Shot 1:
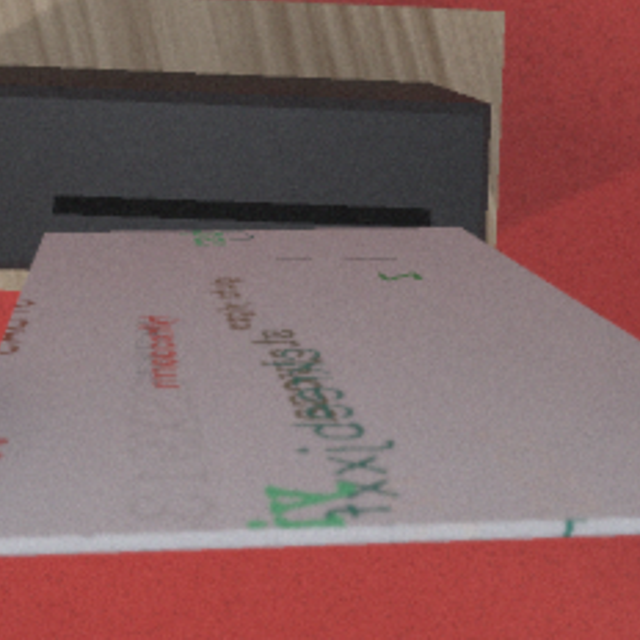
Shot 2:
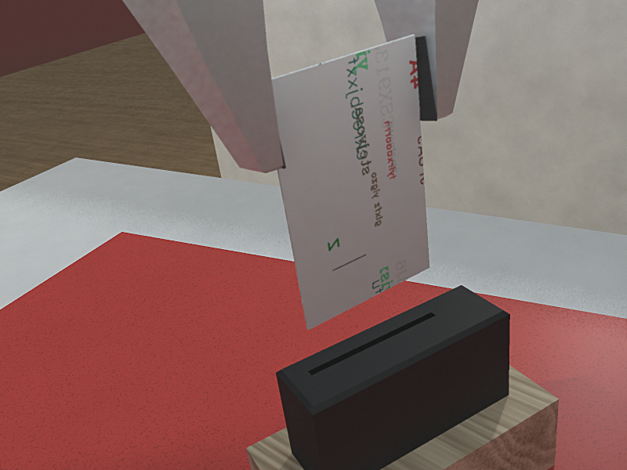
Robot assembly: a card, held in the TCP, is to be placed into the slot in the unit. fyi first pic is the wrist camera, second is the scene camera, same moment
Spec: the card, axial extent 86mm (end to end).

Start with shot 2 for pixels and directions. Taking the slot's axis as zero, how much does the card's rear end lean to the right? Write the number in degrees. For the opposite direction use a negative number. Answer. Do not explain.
-1
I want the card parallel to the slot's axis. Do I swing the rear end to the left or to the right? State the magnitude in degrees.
1° right
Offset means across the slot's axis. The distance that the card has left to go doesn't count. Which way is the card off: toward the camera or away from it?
Toward the camera, 1.1 mm.
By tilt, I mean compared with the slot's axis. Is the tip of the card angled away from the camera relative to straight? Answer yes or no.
yes
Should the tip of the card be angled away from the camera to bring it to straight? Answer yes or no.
no
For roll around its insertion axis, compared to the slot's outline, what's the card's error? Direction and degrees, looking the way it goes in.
Counterclockwise 2°
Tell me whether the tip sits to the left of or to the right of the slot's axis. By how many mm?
0.5 mm right
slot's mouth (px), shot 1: x=243, y=211
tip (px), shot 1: x=255, y=233
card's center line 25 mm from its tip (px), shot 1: x=280, y=277
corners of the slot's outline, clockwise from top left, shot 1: x=53, y=194, x=431, y=208, x=430, y=227, x=52, y=214
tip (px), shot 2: x=371, y=297
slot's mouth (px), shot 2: x=374, y=342
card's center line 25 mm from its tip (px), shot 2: x=364, y=237
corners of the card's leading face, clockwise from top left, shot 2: x=310, y=327, x=425, y=268, x=426, y=269, x=311, y=328
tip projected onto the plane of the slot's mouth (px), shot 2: x=376, y=343
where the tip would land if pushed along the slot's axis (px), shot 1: x=244, y=203
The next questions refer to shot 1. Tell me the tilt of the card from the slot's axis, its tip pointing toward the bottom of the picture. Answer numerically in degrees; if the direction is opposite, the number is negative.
1
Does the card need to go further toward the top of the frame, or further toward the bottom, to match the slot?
Further toward the bottom
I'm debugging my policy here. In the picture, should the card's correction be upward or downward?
Downward
